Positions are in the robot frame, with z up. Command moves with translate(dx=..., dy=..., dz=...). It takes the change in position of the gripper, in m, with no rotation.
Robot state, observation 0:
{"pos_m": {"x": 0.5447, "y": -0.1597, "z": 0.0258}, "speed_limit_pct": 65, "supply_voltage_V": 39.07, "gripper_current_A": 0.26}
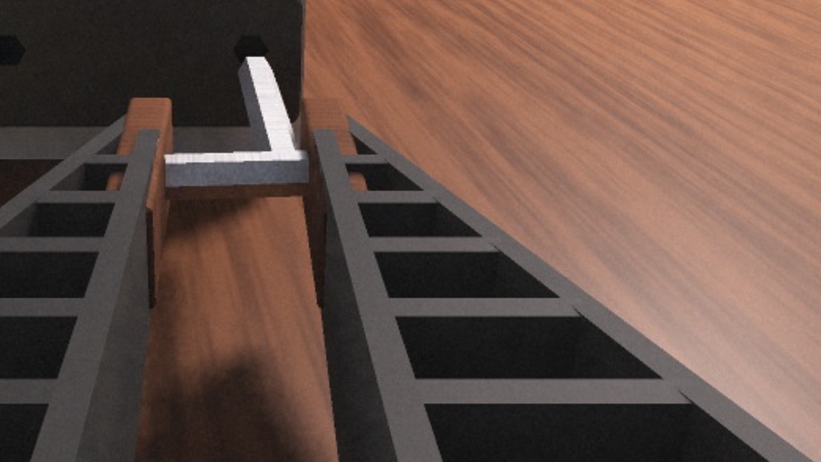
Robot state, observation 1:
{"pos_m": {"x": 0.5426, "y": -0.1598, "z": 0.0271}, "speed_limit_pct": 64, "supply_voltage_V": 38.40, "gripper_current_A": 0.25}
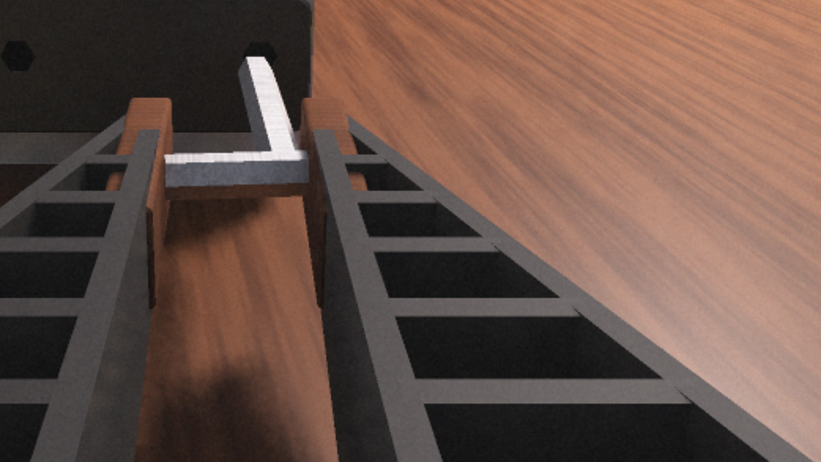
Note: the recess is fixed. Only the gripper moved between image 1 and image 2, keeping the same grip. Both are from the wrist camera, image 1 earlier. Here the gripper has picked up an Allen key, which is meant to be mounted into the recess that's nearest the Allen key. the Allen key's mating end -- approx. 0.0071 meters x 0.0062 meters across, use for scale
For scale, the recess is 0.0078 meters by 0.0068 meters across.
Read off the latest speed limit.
64%
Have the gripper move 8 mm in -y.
translate(dx=0.0000, dy=-0.0080, dz=0.0000)
